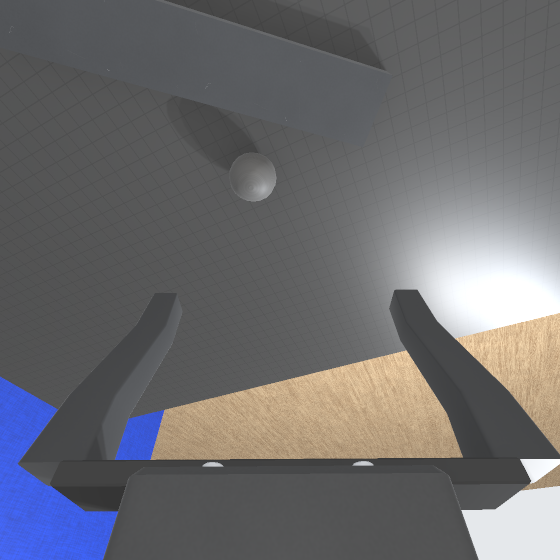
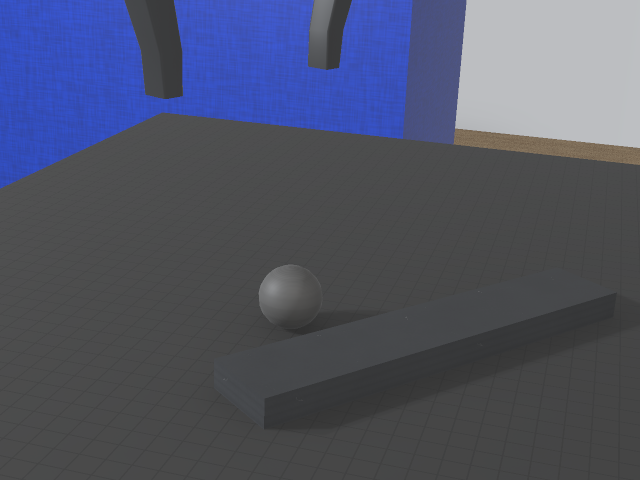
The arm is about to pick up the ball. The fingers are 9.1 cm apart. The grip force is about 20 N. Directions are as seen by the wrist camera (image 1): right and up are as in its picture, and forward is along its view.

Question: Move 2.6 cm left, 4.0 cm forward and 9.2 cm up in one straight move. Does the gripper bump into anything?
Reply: No.
